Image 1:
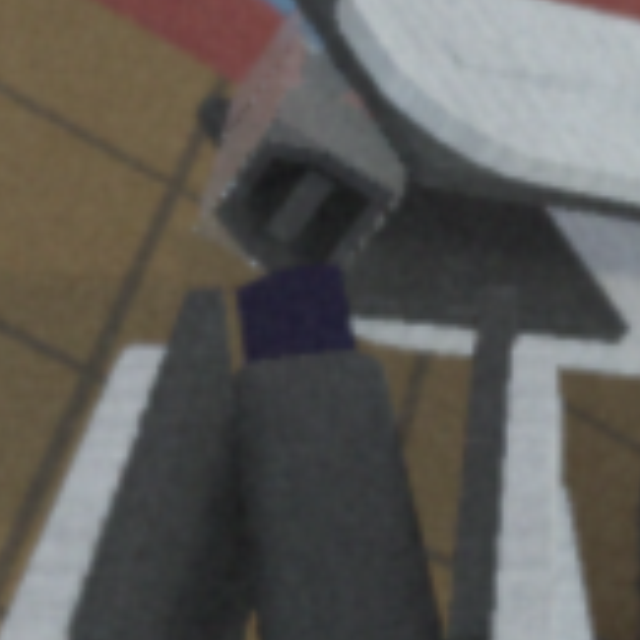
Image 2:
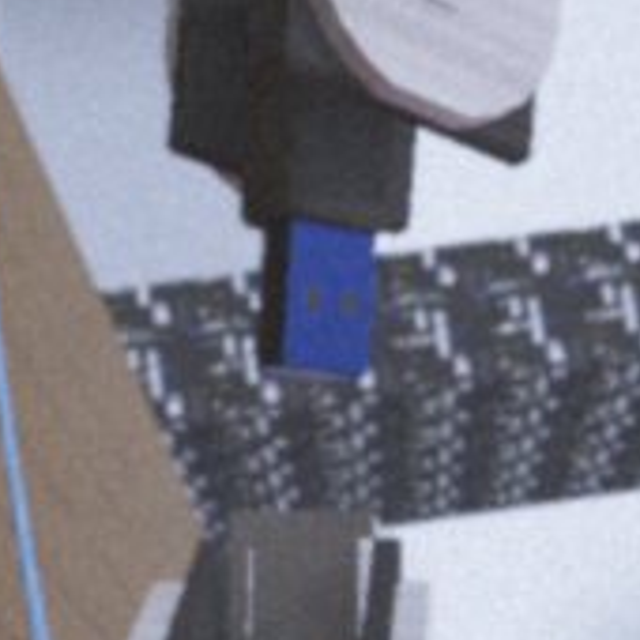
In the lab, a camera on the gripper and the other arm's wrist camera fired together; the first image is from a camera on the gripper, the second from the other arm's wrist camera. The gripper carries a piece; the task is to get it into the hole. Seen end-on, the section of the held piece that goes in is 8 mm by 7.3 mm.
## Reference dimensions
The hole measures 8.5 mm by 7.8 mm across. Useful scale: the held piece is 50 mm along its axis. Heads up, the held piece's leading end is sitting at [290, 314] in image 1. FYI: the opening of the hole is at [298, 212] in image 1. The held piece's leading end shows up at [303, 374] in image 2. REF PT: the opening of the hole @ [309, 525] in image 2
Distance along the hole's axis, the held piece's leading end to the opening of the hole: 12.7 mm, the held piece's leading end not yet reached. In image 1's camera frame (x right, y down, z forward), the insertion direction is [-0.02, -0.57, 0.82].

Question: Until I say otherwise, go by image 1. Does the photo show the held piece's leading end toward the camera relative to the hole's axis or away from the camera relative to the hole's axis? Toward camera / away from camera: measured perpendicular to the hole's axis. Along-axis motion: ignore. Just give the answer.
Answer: Away

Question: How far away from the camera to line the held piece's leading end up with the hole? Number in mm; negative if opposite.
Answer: -0.9

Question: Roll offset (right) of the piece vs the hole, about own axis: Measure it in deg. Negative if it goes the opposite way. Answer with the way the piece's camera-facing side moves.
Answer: -36

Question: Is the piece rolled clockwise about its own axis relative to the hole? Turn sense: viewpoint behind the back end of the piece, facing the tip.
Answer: No

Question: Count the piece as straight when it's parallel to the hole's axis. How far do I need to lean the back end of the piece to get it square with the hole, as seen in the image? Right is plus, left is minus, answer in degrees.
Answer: -12°

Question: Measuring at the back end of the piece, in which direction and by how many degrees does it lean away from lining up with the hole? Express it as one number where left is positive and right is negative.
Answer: -12°

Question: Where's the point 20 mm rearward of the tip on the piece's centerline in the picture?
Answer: [322, 489]

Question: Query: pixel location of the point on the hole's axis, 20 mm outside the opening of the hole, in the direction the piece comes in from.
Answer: [267, 356]

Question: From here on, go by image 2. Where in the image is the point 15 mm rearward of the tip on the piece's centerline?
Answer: [315, 192]

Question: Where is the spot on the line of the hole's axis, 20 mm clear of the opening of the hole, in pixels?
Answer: [312, 295]

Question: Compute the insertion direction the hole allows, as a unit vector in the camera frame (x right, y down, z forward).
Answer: [0.00, 0.99, -0.11]

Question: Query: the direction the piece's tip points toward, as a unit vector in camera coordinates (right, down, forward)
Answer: [-0.07, 0.99, 0.08]

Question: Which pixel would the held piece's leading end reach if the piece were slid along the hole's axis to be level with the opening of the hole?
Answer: [301, 521]

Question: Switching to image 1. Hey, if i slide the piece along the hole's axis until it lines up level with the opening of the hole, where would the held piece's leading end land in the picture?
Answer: [308, 225]
